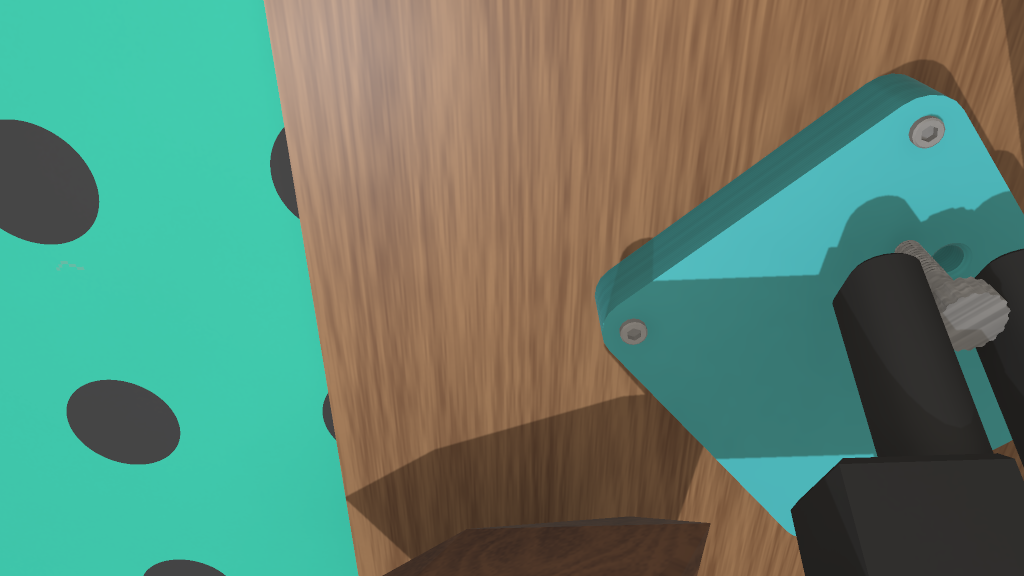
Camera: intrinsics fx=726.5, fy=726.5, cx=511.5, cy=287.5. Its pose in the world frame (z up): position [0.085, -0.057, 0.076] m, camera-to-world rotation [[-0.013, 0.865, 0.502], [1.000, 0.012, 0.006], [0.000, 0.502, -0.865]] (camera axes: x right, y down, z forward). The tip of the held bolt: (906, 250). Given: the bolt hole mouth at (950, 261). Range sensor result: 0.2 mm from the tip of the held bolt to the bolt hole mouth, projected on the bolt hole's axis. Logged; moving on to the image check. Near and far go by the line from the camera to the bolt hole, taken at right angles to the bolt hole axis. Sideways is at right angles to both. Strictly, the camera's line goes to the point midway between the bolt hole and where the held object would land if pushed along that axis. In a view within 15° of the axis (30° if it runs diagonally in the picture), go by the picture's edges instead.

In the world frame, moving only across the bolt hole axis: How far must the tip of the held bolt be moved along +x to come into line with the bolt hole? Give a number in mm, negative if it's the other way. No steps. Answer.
+2.0
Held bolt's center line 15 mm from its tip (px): (954, 303)
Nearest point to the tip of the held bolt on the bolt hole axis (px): (951, 262)
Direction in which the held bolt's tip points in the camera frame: [0.02, -0.54, 0.84]
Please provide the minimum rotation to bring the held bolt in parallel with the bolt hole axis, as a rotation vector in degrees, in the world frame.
[-1, -2, 0]
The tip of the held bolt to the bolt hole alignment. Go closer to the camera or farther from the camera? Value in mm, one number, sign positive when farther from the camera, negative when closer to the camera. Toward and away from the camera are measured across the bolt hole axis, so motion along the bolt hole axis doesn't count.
+7.2
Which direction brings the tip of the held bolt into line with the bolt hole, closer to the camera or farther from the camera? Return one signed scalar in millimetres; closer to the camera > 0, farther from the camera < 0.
-7.2
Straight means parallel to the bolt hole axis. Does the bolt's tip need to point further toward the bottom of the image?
Yes
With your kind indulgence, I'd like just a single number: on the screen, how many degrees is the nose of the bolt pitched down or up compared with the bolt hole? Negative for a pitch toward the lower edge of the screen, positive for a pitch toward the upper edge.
+2.3°
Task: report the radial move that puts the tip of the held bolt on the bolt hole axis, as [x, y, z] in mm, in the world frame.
[2.0, 7.5, 0.0]
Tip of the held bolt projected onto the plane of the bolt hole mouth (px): (906, 249)
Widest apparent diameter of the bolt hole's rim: 35 px
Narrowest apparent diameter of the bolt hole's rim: 25 px
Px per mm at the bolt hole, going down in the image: 7.0
